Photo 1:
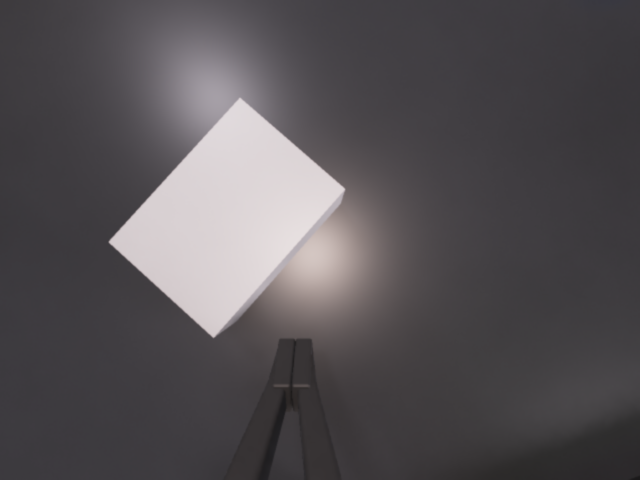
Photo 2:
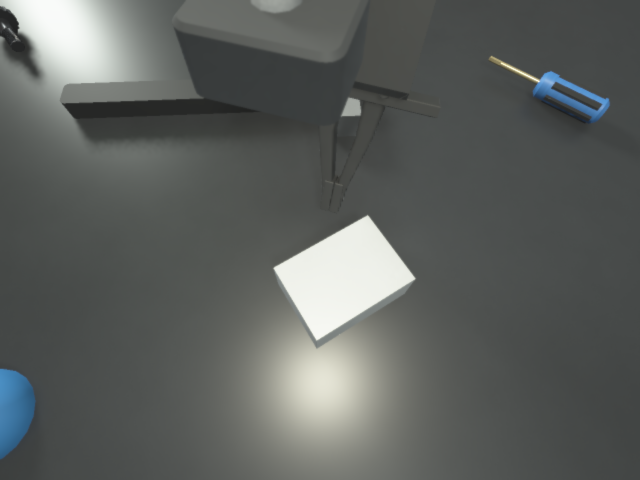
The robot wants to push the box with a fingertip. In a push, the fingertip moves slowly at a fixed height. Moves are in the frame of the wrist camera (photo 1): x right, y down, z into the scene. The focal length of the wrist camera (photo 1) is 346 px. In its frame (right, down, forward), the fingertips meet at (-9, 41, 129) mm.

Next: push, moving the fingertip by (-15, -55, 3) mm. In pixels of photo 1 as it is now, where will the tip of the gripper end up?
(258, 204)

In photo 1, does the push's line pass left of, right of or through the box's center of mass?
Right of it

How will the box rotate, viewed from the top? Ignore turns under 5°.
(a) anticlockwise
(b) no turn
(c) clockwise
a

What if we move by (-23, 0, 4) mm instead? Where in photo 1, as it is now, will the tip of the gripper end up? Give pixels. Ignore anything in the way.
(237, 348)

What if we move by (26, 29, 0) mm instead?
(365, 427)

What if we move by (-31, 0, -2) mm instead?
(210, 352)
